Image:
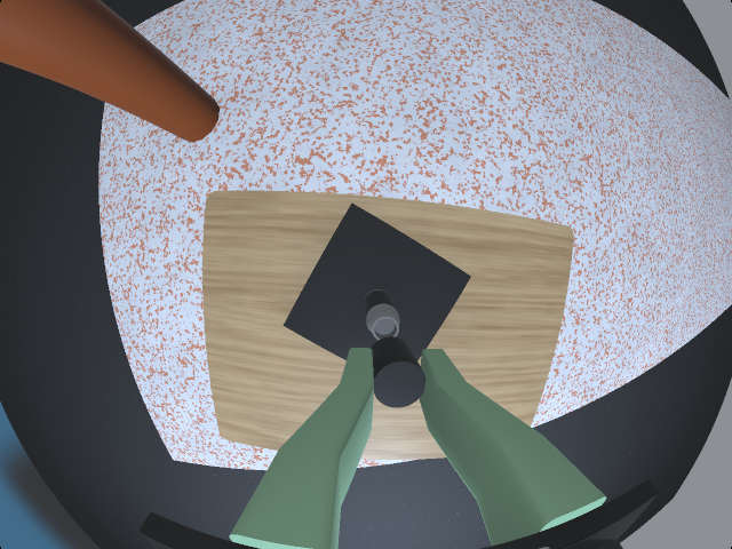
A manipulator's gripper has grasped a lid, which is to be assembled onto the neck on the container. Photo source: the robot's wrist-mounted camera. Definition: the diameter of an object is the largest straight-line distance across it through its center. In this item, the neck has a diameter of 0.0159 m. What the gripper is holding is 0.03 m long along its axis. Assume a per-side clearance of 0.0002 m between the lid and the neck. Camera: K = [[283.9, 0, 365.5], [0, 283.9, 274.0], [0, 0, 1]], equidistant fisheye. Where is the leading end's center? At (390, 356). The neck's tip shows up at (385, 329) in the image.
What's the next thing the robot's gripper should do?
Shift the lid 1.5 mm to the right and 5.1 mm toward the viewer. Then slide it straight on.
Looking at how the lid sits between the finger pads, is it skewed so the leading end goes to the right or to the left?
left
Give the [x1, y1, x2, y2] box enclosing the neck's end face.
[371, 316, 399, 342]
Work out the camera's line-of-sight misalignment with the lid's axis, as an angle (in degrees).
24
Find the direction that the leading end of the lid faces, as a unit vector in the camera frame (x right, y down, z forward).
[-0.05, -0.11, 0.99]
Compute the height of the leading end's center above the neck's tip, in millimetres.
26.5
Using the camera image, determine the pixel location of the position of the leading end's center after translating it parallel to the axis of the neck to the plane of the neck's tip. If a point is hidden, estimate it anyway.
(385, 338)
